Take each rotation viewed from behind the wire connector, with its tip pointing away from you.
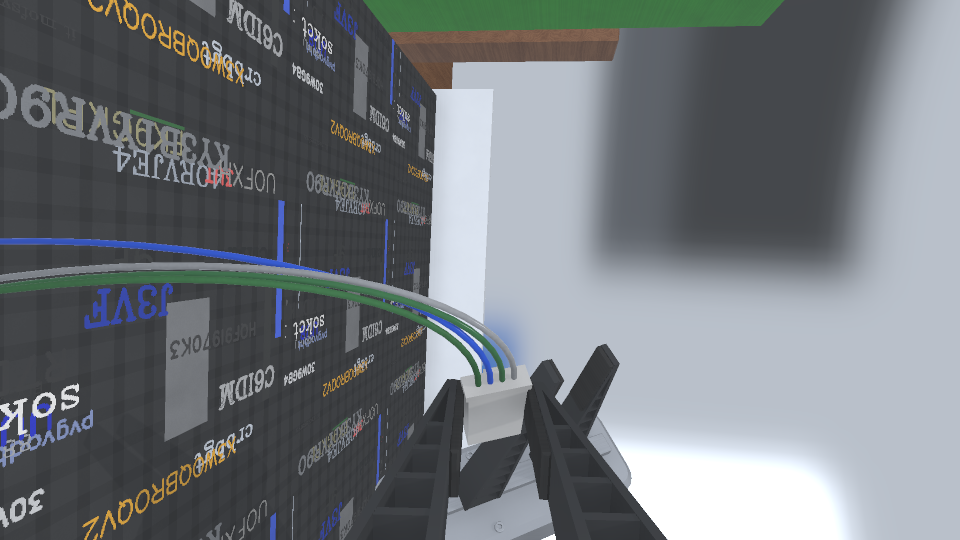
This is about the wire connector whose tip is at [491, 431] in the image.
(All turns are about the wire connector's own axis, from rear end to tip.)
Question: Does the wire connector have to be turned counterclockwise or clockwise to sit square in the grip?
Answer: Clockwise
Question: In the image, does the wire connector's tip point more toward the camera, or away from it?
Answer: Away
